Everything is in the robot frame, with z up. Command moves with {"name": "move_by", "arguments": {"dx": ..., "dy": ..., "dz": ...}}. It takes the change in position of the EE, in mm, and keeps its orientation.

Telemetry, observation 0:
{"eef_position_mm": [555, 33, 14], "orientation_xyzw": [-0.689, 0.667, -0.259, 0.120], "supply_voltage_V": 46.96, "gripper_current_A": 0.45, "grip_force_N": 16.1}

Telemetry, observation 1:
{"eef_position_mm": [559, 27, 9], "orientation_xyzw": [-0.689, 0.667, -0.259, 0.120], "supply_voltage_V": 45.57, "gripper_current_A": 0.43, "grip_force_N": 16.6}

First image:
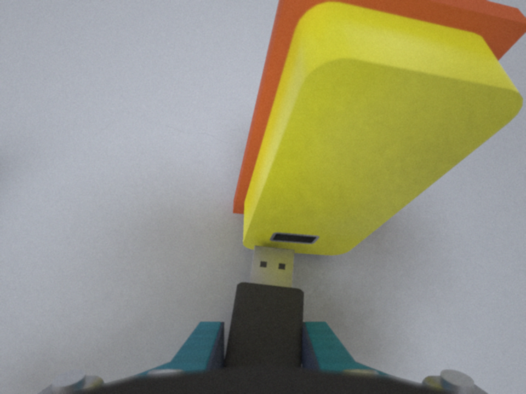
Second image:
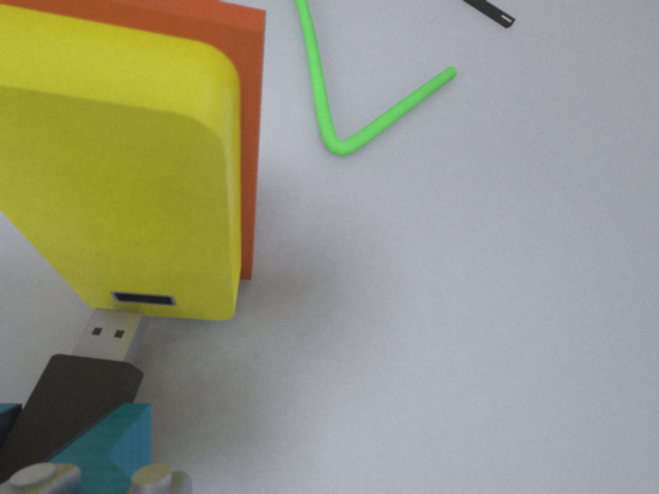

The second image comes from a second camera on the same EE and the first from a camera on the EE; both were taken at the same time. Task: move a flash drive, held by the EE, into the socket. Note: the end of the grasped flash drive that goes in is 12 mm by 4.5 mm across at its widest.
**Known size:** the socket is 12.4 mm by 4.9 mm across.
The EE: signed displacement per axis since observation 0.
[4, -6, -5]

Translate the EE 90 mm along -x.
{"name": "move_by", "arguments": {"dx": -90, "dy": 0, "dz": 0}}
